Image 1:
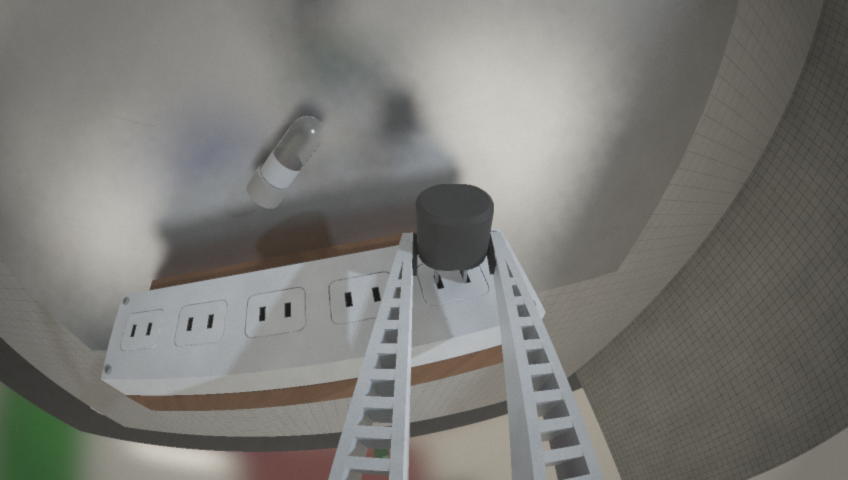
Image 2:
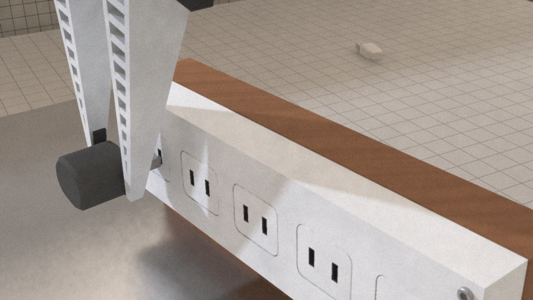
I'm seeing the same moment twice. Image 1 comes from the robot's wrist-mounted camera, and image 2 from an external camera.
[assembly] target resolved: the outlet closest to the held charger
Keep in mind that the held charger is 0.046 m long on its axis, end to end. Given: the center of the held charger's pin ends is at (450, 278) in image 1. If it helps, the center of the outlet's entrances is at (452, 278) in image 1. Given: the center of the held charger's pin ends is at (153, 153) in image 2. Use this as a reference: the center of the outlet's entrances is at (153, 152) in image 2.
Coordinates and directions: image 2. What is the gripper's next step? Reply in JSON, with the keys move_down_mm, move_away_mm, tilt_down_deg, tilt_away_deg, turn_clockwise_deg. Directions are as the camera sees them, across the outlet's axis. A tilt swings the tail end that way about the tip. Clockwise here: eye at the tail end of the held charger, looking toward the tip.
{"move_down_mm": -0.8, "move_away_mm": 0.5, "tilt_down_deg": -1, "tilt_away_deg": 0, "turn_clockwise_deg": -14}

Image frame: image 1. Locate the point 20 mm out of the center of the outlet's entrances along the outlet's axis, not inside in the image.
(455, 250)

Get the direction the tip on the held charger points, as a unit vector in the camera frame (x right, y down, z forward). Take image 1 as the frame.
[0.04, 0.70, 0.71]

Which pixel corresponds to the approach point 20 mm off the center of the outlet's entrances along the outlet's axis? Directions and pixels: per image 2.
(117, 164)

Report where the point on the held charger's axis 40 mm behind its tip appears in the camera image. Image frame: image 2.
(80, 180)

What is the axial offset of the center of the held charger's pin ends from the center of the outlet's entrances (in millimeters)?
0.3 mm

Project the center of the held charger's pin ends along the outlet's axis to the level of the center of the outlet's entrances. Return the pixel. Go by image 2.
(154, 153)

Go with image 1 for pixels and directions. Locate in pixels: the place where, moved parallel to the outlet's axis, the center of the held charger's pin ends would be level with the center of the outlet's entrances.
(450, 278)
